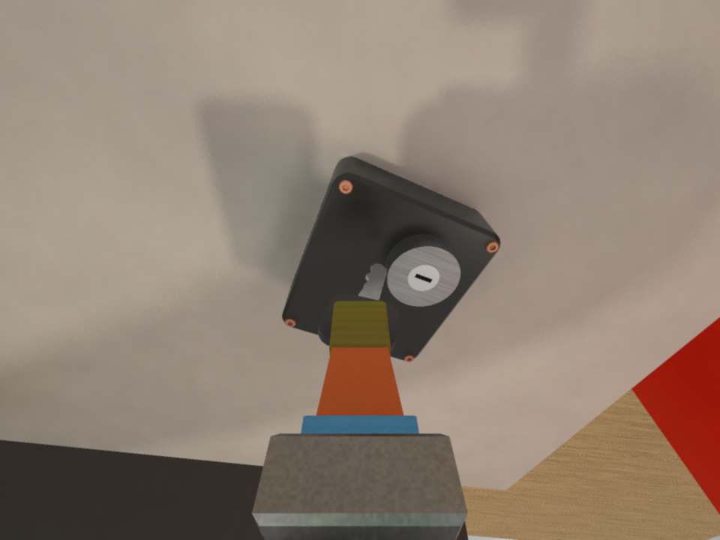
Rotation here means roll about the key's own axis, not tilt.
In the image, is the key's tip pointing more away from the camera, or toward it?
away
